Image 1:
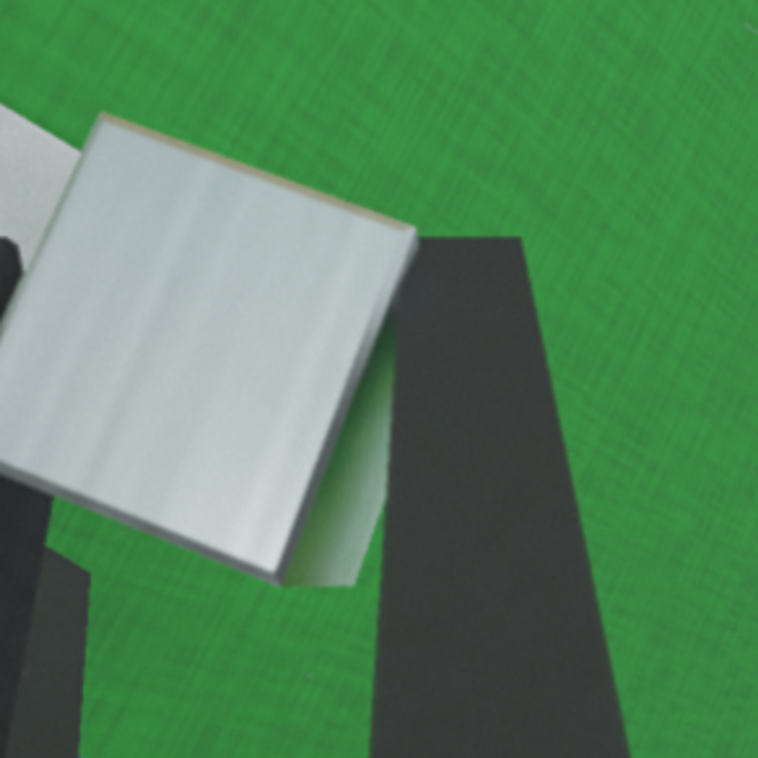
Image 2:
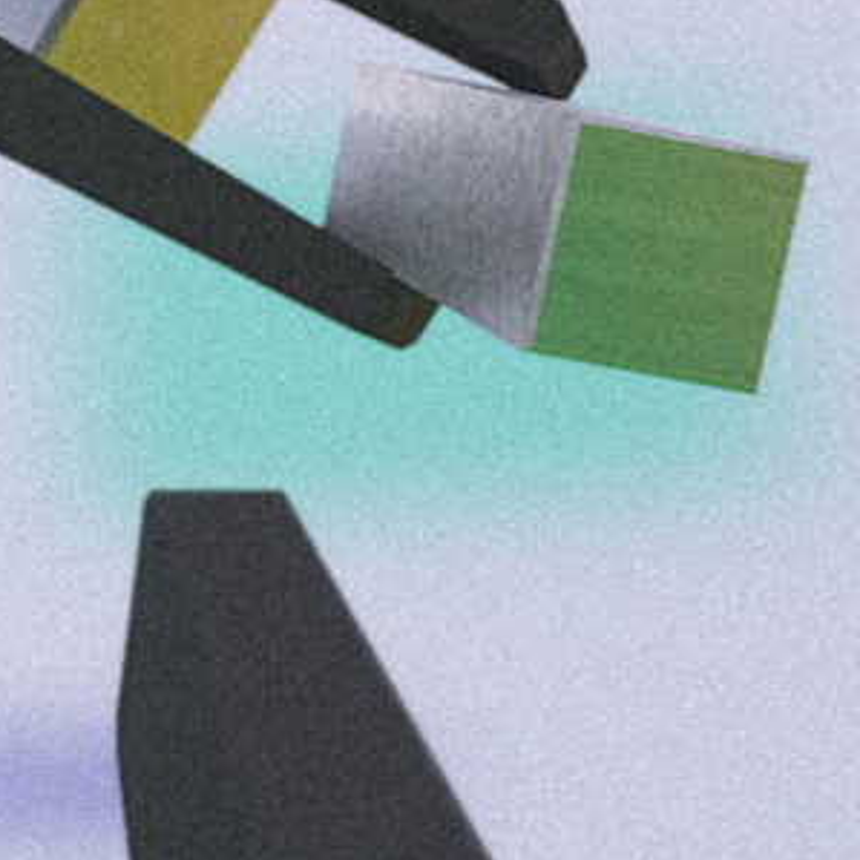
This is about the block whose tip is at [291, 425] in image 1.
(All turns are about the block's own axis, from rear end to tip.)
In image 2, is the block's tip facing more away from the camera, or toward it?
toward
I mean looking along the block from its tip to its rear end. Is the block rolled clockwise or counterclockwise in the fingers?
counterclockwise
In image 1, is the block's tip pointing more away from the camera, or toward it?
away
